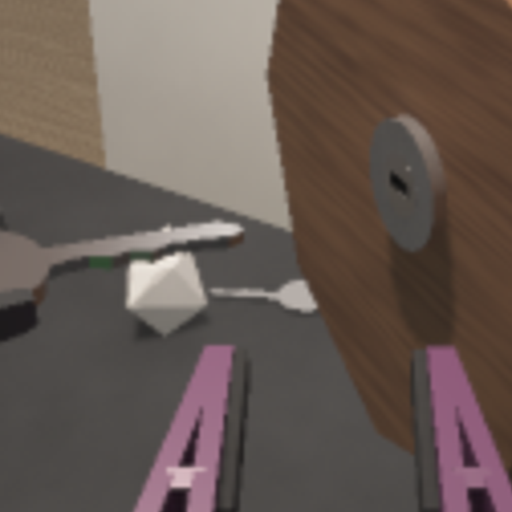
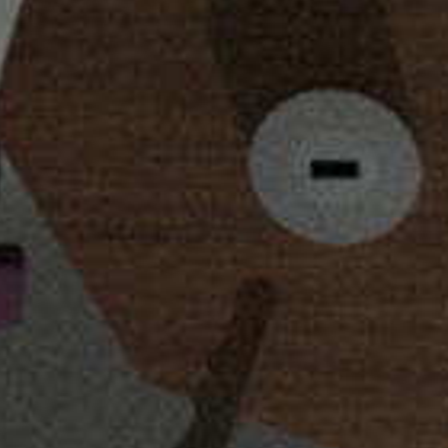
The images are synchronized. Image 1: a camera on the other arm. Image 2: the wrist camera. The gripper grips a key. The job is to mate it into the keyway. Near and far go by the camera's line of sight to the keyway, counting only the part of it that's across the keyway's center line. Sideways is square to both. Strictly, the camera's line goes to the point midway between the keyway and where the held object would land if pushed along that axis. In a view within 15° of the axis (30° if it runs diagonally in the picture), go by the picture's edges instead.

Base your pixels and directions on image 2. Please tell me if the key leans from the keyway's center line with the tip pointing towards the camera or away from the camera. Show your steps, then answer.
If it were straight, the key would be seen about 33° from end-on
It's seen about 38° from end-on
Its tail end leans 38 - 33 = 5° away from the camera, so its tip points towards the camera
Answer: towards

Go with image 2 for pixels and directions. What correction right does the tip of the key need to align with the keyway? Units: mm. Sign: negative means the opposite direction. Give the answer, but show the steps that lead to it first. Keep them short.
Tip at x=259, y=284, keyway at x=335, y=169
Gap along the axis ≈ 32.5 mm
Pushed straight in, it lands at x=303, y=167
Its miss has a component of 30.3 px left
Scale that way ≈ 6.99 px/mm
Offset = 30.3 / 6.99 = 4.3 mm
Answer: 4.3
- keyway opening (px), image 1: x=399, y=185
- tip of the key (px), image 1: x=240, y=233
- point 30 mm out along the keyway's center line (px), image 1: x=245, y=218
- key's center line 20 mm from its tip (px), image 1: x=123, y=252
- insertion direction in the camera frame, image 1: [0.90, -0.19, 0.40]
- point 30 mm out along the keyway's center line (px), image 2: x=299, y=275
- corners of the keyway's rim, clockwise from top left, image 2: x=309, y=159, x=359, y=160, x=359, y=178, x=311, y=178
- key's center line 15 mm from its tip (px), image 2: x=231, y=361
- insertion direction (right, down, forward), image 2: [0.01, -0.39, 0.92]
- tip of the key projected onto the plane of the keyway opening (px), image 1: x=411, y=196

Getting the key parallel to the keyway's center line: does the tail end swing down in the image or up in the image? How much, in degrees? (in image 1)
3 degrees down
